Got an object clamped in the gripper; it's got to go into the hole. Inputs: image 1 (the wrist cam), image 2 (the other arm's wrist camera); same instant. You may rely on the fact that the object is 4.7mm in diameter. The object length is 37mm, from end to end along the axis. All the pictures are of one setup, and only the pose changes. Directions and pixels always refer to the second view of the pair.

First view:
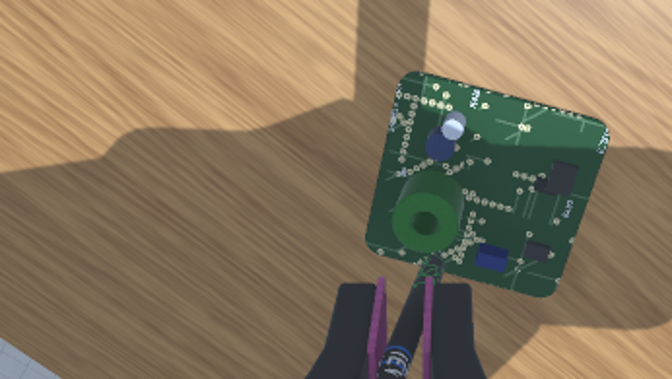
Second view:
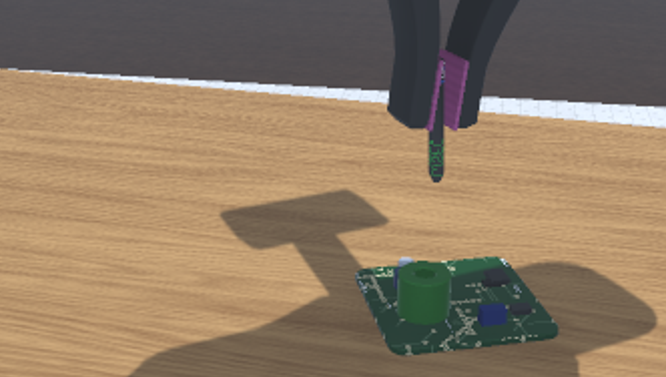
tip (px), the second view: (436, 181)
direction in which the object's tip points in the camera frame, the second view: [0.04, 0.89, 0.45]

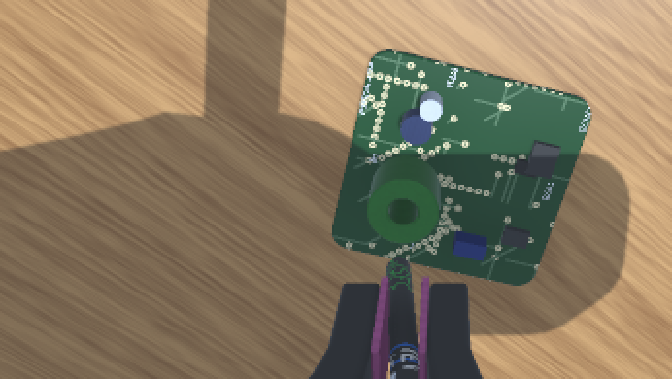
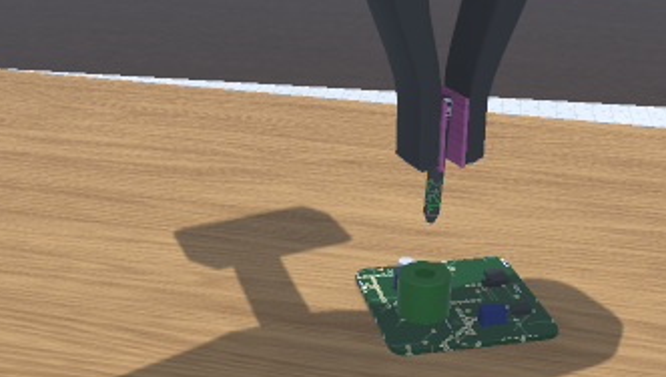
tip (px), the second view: (430, 222)
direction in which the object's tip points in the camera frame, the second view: [-0.08, 0.93, 0.35]

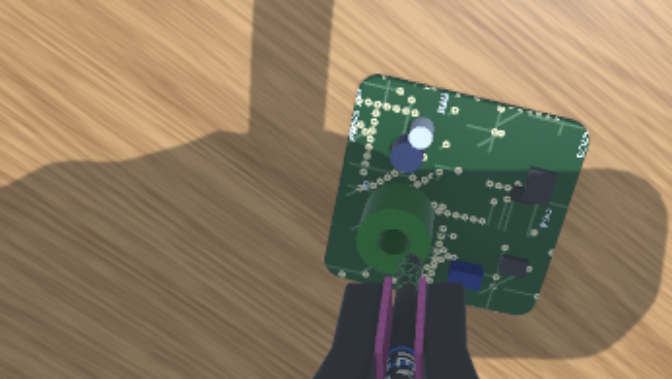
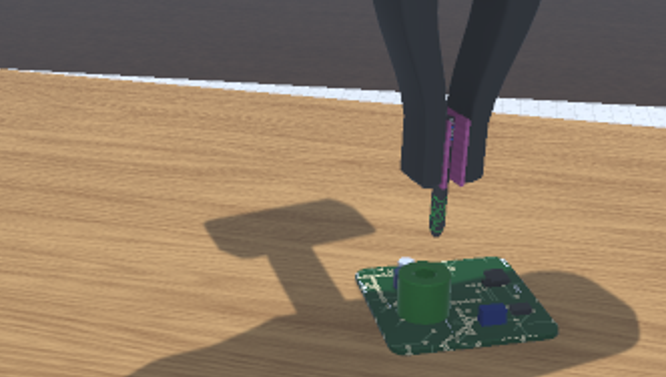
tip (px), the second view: (435, 236)
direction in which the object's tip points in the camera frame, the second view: [-0.05, 0.91, 0.42]

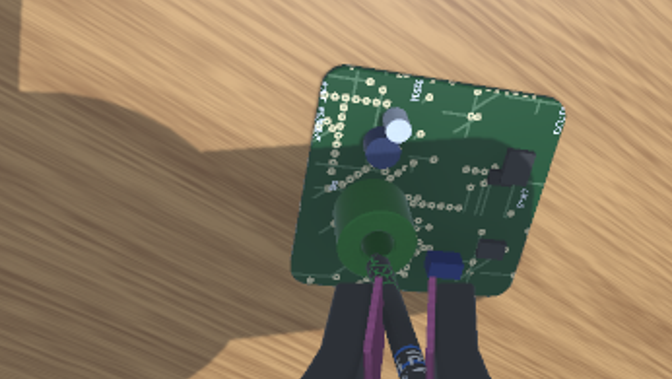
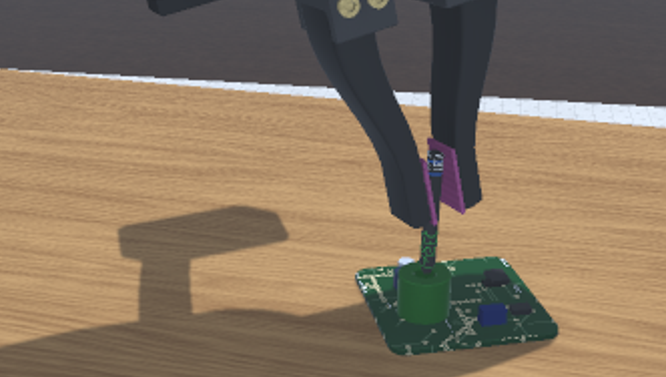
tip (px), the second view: (426, 272)
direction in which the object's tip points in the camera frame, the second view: [-0.05, 0.94, 0.35]

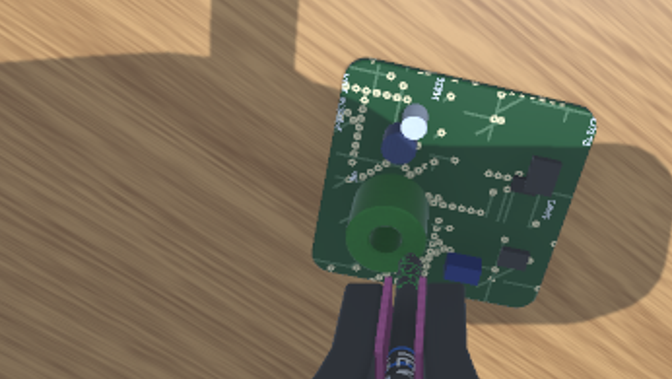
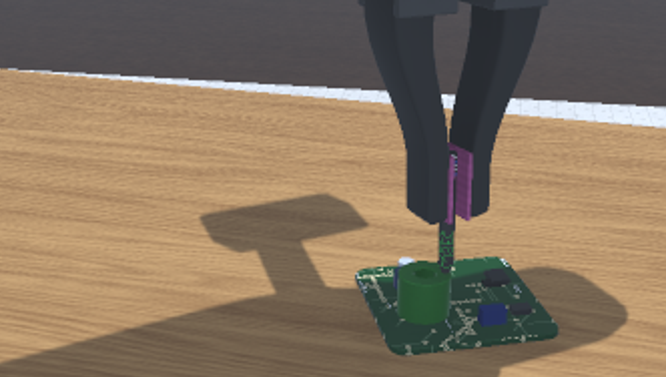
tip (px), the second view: (445, 272)
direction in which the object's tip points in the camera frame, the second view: [0.00, 0.93, 0.37]

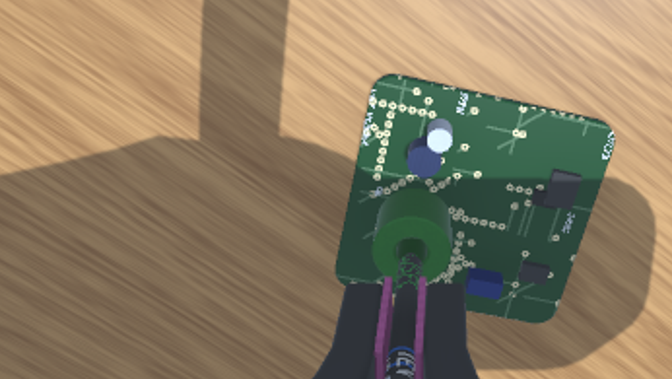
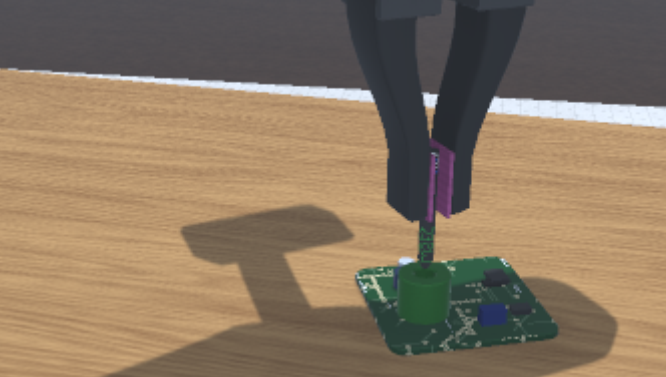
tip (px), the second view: (425, 266)
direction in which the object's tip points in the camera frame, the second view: [-0.02, 0.90, 0.43]
